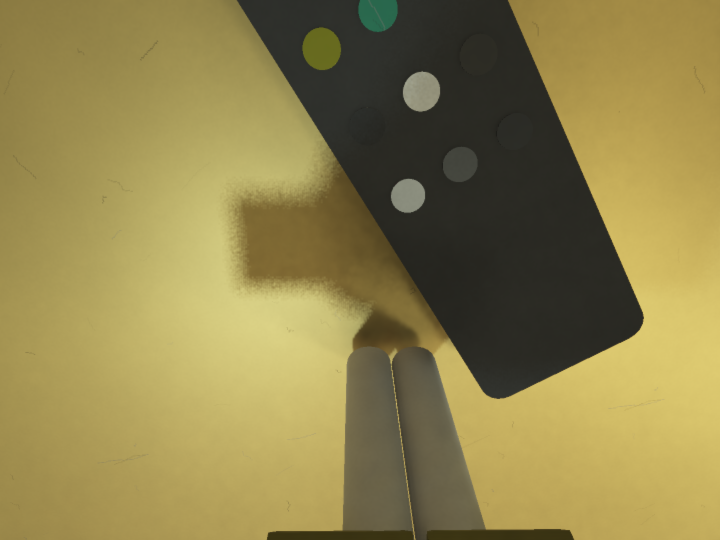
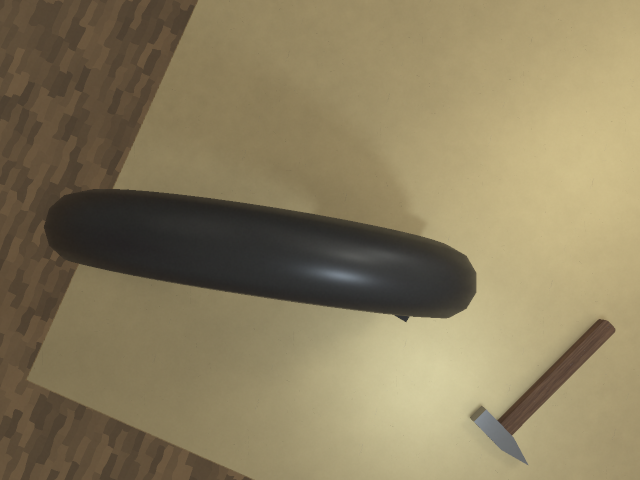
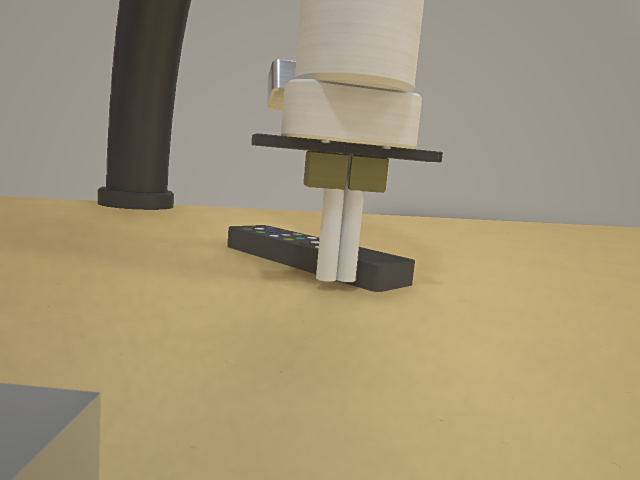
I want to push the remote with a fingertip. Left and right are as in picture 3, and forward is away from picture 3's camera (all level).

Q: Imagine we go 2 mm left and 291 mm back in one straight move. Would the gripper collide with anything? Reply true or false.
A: true
